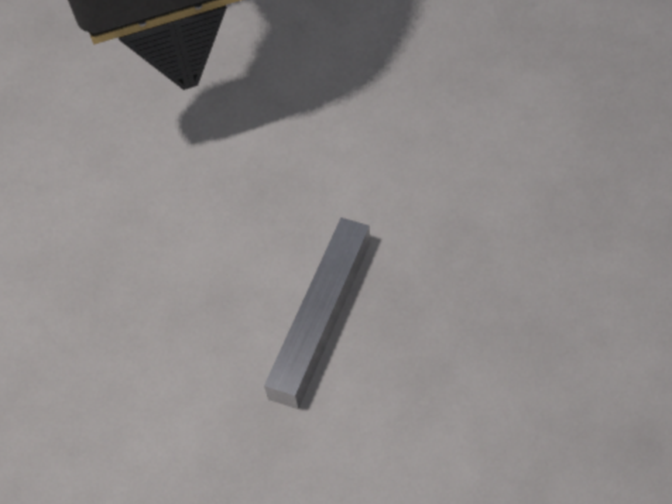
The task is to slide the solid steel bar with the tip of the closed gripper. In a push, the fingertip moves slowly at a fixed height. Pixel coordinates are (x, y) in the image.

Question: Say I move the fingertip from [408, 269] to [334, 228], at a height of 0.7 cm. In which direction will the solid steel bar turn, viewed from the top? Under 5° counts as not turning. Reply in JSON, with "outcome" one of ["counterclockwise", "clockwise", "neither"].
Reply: {"outcome": "counterclockwise"}
